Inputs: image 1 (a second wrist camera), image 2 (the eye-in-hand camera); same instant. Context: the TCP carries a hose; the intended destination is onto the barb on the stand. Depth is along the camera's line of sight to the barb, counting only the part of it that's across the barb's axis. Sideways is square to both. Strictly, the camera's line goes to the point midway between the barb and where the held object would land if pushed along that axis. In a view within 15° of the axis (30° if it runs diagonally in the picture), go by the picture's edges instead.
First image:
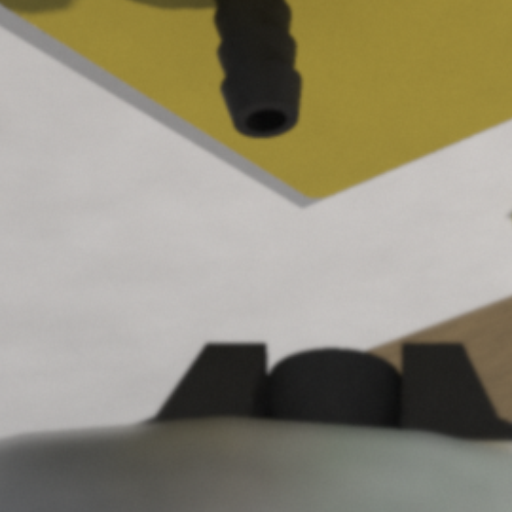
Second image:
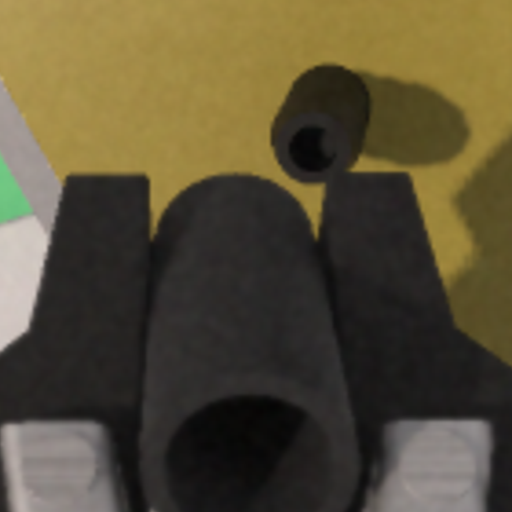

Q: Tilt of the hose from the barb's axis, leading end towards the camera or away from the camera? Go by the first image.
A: away
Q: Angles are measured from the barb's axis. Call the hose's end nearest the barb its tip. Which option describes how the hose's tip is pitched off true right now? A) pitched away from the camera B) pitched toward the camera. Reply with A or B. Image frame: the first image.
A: A
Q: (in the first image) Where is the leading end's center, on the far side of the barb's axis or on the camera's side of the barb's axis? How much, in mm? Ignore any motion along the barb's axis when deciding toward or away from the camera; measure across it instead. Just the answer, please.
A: 0.6 mm to the camera's side
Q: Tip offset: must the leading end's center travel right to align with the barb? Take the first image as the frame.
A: no
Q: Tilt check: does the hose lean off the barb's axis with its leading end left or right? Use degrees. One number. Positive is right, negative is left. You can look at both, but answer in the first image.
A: +10
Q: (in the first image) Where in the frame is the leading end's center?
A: [335, 374]
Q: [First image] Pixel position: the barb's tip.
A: [266, 120]
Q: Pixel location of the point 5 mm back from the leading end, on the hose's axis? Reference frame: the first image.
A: [333, 426]
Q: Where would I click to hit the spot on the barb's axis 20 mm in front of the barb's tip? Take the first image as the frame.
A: [287, 283]
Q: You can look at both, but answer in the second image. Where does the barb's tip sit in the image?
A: [312, 149]
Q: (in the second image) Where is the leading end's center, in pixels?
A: [234, 246]
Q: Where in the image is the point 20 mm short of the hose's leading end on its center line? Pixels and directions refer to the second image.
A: [243, 376]
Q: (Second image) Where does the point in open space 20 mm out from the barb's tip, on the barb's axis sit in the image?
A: [291, 205]
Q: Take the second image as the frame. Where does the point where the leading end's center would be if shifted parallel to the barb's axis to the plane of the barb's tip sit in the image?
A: [277, 152]
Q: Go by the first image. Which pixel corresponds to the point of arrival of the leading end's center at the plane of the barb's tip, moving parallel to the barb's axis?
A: [296, 114]
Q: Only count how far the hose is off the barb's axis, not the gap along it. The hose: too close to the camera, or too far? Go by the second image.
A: Too far
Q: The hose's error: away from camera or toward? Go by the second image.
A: Away from the camera.
